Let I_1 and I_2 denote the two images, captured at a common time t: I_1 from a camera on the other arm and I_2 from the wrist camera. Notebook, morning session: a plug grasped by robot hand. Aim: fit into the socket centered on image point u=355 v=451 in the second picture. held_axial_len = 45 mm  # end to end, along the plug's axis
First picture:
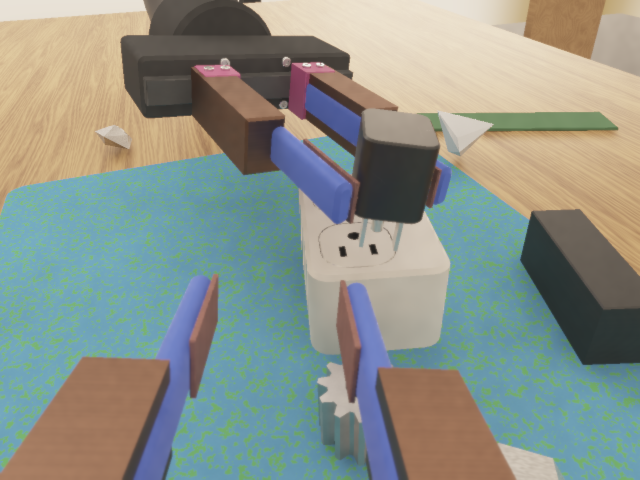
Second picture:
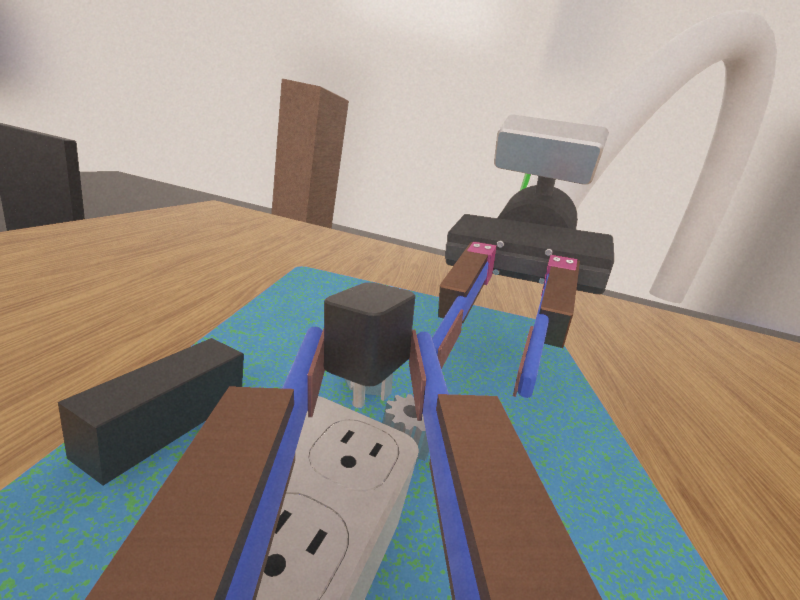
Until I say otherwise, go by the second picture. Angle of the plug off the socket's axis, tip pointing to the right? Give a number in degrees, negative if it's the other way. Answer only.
+7

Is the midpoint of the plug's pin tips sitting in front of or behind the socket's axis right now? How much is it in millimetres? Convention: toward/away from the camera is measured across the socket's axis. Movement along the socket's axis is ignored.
16.8 mm behind

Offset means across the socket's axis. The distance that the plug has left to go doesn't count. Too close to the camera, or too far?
Too far.

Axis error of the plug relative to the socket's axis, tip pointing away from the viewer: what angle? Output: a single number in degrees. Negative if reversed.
-3

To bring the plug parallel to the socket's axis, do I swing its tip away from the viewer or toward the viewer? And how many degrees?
3° away

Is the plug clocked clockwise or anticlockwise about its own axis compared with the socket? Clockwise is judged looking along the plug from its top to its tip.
Clockwise

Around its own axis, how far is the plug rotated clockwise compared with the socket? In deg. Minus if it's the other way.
+8

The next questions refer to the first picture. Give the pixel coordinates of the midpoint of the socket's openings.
(356, 243)

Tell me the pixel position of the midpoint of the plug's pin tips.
(376, 238)

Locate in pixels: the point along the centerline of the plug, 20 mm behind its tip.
(386, 191)

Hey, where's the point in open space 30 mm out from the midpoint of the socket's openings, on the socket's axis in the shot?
(357, 179)

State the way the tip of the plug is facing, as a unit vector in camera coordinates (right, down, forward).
[-0.11, 0.83, 0.54]

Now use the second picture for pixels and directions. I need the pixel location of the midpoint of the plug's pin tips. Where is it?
(366, 398)

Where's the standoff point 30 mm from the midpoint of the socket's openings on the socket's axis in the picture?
(369, 387)

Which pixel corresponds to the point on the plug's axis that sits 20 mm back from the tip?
(368, 354)

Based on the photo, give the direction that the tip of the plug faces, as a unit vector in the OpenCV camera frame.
[-0.07, 0.94, 0.33]

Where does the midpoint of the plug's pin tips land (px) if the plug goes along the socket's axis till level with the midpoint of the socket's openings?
(361, 422)

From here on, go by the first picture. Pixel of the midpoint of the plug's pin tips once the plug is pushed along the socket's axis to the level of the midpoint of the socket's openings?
(375, 264)

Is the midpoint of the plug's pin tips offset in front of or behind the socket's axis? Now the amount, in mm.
14.7 mm in front

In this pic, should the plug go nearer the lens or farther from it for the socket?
Farther
